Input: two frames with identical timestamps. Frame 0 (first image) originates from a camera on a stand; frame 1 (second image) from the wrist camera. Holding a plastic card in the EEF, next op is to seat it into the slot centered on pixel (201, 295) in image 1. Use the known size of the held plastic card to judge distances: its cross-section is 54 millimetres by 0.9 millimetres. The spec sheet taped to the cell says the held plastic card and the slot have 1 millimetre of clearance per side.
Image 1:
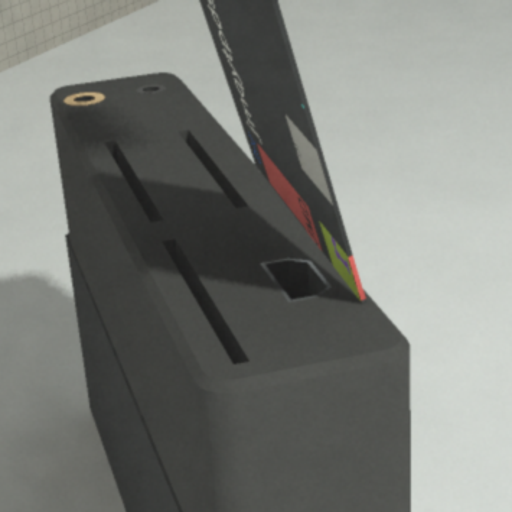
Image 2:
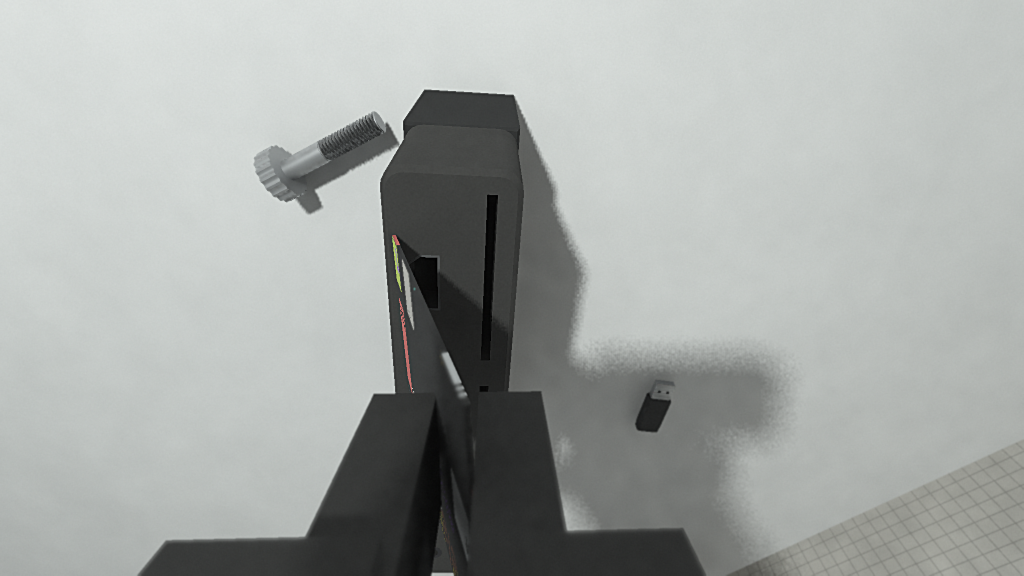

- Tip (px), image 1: [306, 228]
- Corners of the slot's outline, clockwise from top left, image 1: [161, 241], [175, 239], [250, 361], [233, 364]
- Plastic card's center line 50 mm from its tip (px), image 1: [235, 5]
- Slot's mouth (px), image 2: [488, 285]
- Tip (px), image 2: [403, 323]
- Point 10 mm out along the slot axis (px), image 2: [488, 304]
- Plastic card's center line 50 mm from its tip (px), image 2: [433, 420]
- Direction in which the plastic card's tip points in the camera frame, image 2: [-0.31, -0.34, 0.89]
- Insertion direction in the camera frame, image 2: [-0.03, -0.51, 0.86]
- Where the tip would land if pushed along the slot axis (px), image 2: [405, 314]
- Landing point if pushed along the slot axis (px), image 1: [307, 250]
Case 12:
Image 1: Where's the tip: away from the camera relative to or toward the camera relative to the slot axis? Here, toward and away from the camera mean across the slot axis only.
Away
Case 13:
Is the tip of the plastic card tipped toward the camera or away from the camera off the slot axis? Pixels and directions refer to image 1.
Away
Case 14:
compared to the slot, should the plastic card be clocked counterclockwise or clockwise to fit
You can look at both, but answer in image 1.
clockwise
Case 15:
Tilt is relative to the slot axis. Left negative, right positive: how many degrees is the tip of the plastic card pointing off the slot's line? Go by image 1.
13°
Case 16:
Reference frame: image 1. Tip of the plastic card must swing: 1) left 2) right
1
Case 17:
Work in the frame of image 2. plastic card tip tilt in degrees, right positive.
-14
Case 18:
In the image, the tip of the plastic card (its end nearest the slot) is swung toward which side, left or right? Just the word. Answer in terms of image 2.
left
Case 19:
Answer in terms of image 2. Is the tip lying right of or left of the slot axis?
Left
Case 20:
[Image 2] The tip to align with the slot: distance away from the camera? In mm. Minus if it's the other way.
-14.3
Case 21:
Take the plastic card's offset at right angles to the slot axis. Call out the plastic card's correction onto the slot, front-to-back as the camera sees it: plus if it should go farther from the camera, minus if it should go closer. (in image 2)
-14.3 mm
